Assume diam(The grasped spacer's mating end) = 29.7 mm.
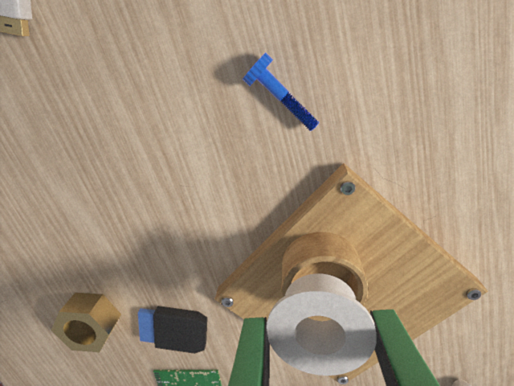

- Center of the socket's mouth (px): (324, 292)
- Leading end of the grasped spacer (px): (319, 303)
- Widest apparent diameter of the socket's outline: 68 px
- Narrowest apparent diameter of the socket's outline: 53 px
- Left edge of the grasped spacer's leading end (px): (285, 304)
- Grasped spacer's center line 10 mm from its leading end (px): (319, 320)
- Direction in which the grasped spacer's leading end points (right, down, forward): [0.18, -0.37, 0.91]
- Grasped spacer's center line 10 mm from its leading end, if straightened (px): (322, 321)
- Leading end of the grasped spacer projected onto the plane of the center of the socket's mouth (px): (317, 283)

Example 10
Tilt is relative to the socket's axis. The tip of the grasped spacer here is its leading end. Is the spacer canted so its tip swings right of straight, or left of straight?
Right

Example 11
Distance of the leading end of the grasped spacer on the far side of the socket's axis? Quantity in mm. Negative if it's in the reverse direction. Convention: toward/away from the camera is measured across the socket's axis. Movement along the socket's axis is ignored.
-5.2

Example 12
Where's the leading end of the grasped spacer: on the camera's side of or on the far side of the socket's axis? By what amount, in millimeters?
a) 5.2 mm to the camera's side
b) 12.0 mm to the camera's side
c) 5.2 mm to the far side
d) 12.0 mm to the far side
a

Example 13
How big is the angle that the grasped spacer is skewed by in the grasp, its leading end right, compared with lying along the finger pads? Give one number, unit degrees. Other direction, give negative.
7

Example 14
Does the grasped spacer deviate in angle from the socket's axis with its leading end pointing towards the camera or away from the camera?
Away

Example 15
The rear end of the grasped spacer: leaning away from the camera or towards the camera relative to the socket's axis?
Towards

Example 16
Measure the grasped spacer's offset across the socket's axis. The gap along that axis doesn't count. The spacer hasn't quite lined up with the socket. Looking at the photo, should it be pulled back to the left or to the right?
It should be pulled back to the right.

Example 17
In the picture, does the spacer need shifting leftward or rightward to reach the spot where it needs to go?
It needs shifting rightward.
